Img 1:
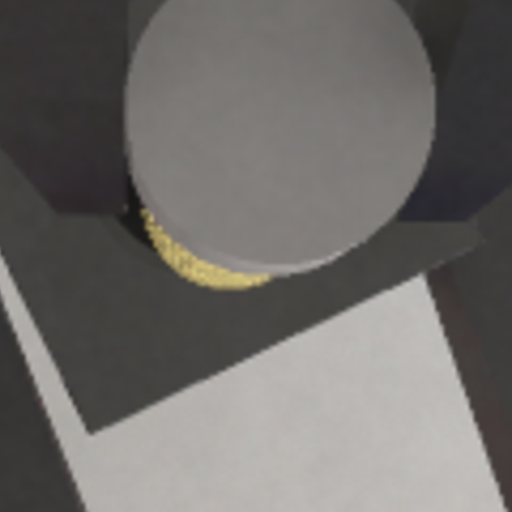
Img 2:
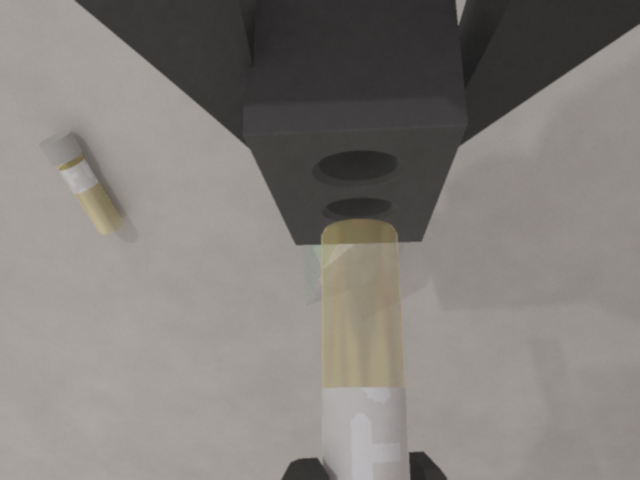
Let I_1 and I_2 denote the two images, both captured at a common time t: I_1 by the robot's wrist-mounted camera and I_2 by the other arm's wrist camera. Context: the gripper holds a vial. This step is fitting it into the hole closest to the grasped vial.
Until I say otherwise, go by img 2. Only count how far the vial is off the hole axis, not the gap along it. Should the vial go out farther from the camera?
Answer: Yes
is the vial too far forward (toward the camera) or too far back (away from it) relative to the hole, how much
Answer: too far forward, 4 mm
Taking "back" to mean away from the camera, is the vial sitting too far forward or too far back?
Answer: too far forward
